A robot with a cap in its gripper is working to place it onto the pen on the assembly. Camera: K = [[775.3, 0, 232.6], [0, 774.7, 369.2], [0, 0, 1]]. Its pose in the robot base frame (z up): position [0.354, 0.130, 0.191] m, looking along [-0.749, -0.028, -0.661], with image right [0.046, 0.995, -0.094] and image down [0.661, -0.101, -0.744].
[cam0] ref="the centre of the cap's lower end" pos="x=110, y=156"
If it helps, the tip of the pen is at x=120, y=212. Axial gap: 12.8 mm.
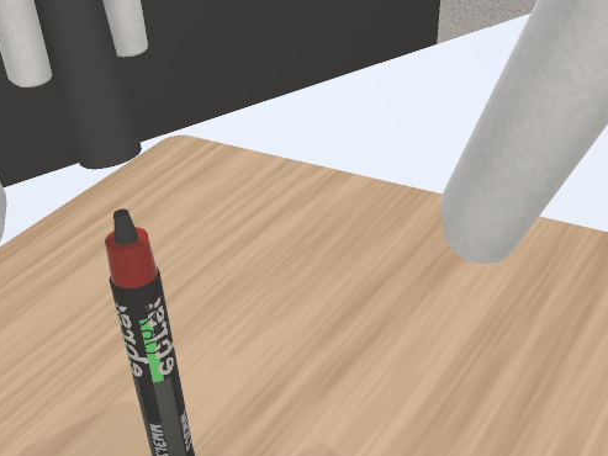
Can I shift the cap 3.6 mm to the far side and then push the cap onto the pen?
No. That move goes the wrong way. Swing the cap's upper end 4.0° right and 7.6° to the near side, pivoting on its lower end. Move the cap 3.6 mm to the near side. Then push it straight on.

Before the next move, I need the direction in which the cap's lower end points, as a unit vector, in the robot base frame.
[0.12, 0.09, -0.99]

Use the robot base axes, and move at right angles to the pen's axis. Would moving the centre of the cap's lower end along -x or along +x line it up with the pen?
+x

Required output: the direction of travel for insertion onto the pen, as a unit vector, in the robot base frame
[0.00, 0.00, -1.00]
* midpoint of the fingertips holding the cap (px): x=79, y=63
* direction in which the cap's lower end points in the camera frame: [0.19, 0.80, 0.56]
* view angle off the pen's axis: 61.1°
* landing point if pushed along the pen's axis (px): x=121, y=205
